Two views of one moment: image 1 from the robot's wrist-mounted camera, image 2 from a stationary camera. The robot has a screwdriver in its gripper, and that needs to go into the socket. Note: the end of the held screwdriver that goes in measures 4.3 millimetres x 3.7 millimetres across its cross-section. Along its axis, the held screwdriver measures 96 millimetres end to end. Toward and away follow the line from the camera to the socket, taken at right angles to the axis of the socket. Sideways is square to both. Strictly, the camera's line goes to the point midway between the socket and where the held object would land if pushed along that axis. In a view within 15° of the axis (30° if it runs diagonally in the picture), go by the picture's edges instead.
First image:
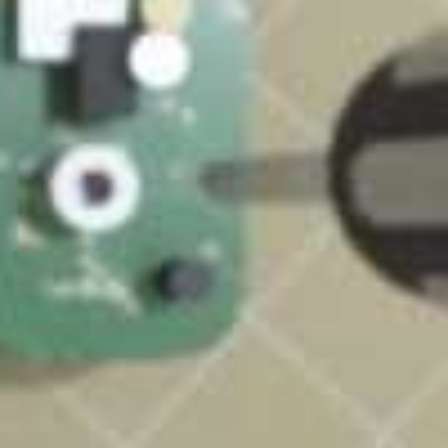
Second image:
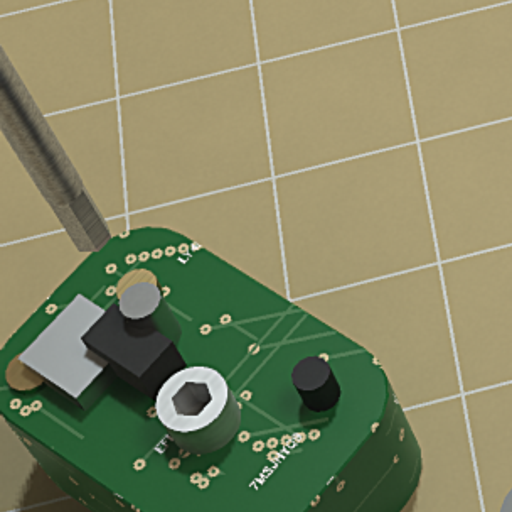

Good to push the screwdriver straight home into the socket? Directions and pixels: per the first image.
Yes. It's lined up and straight, so slide it straight in.
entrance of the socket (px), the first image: (95, 187)
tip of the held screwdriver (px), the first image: (219, 181)
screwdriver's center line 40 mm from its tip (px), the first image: (408, 172)
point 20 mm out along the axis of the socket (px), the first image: (155, 184)
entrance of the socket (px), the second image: (191, 398)
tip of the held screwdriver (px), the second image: (93, 238)
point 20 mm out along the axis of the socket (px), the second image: (141, 317)
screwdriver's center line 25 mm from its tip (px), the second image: (12, 107)
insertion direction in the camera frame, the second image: [0.07, 0.60, 0.80]
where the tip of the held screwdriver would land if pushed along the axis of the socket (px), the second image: (192, 397)
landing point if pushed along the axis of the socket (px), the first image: (96, 187)
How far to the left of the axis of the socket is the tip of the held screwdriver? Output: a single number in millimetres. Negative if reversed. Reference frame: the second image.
-0.2
